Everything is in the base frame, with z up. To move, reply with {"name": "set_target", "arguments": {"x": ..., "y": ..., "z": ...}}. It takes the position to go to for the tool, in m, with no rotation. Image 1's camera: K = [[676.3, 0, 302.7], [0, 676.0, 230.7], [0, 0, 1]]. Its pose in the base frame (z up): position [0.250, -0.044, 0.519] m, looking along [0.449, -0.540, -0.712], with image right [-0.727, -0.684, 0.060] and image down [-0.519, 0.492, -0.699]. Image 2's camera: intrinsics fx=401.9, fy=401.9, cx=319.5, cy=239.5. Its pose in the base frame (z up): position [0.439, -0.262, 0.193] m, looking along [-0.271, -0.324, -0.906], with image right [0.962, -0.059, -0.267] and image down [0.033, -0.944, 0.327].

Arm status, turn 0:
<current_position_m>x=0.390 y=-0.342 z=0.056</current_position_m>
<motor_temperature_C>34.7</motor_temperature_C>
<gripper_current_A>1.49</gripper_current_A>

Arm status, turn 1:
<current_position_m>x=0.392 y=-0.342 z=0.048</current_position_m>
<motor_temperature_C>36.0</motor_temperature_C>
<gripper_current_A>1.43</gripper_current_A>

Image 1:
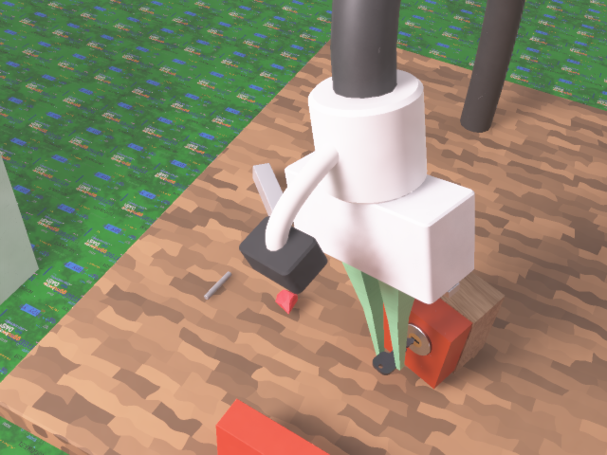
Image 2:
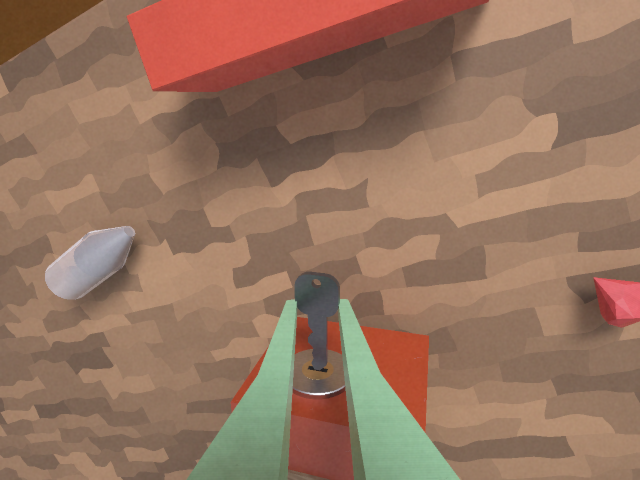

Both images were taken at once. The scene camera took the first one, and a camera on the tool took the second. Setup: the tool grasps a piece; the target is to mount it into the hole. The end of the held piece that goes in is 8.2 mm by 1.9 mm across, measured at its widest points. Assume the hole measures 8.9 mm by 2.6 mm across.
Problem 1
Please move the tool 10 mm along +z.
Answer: {"name": "set_target", "arguments": {"x": 0.392, "y": -0.342, "z": 0.058}}
